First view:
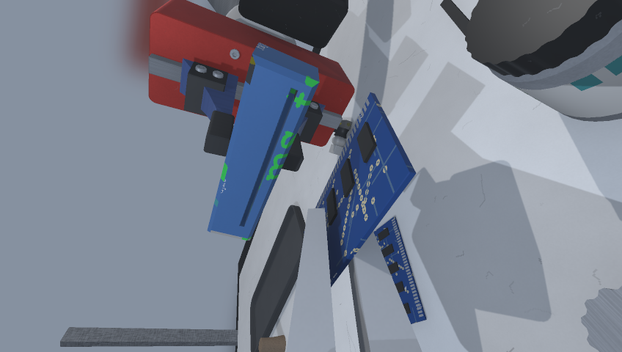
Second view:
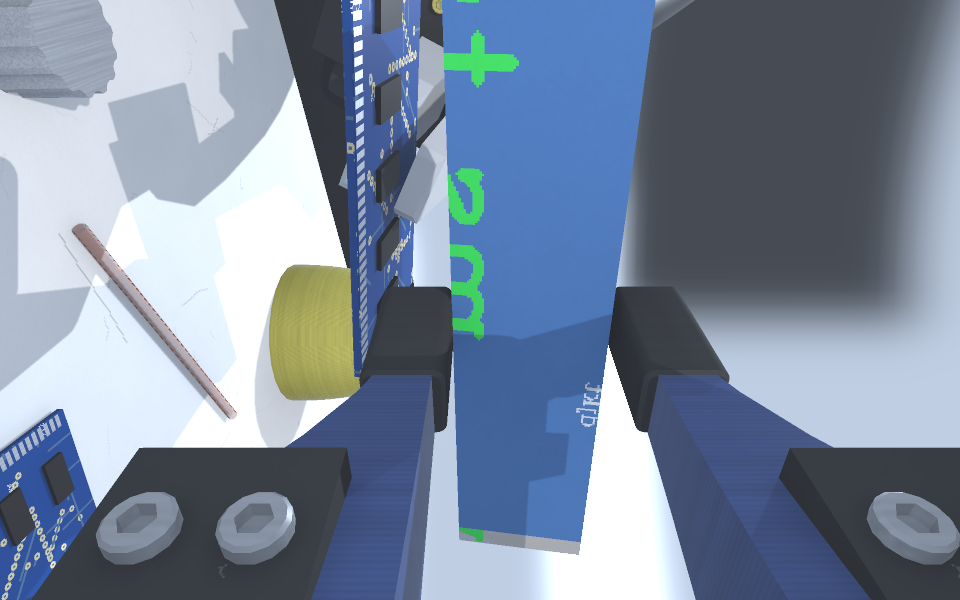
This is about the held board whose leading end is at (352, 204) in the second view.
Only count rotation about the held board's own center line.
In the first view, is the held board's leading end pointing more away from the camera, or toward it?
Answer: Away
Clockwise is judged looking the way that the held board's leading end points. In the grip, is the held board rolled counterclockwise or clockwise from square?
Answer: Clockwise
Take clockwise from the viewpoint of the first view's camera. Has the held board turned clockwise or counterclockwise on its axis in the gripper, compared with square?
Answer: Clockwise
